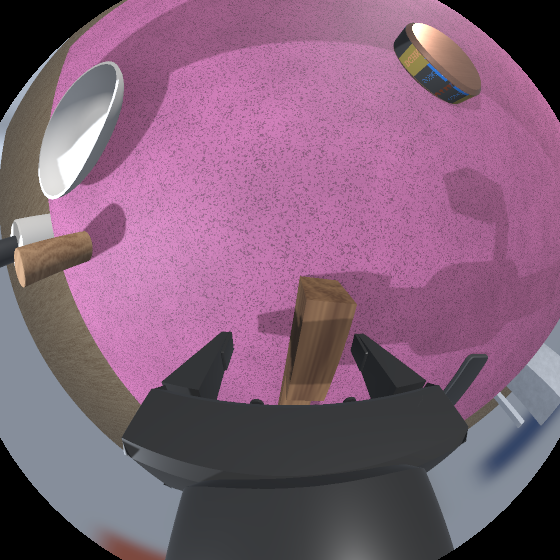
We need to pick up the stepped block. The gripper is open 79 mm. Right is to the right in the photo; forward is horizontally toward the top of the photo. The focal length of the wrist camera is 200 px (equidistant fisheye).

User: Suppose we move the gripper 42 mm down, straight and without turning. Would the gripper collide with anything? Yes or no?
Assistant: Yes

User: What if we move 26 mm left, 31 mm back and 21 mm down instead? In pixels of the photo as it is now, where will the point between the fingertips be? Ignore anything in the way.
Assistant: [259, 357]

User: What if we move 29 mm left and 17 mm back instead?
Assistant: [250, 362]
